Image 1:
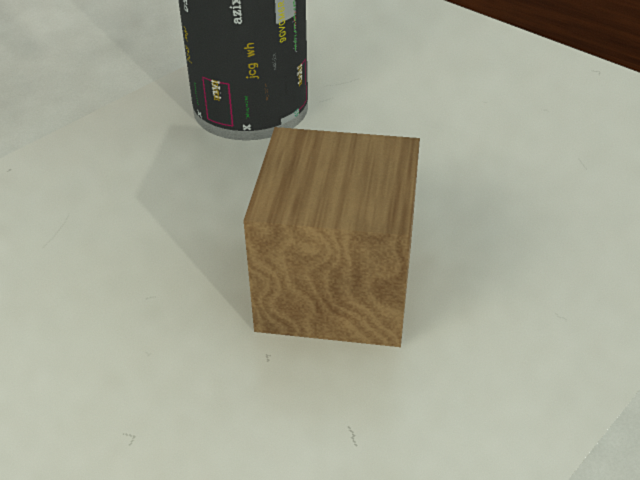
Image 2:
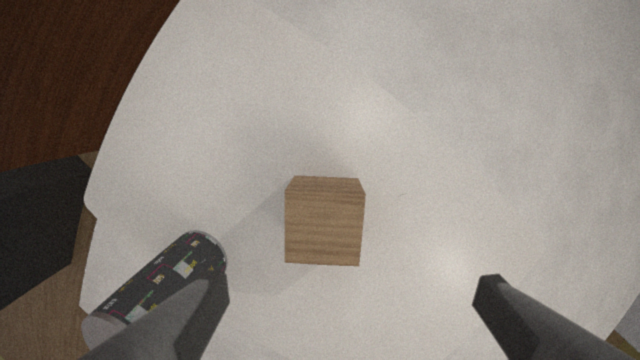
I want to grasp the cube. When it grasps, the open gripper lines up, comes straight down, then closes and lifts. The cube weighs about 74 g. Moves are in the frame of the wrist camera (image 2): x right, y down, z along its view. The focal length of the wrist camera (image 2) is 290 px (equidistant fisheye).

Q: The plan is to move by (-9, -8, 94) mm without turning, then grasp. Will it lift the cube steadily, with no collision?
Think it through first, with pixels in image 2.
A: Open fingertips: (260, 222) and (389, 226)
Their height above the table: 52 mm
Way in: clear.
Between the pads: nothing. They close 3 mm short of it.
Answer: No.

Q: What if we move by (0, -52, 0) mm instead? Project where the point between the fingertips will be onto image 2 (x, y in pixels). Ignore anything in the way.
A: (358, 124)

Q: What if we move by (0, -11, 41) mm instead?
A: (347, 236)

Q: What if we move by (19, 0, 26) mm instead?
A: (395, 269)

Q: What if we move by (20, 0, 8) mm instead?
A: (411, 284)
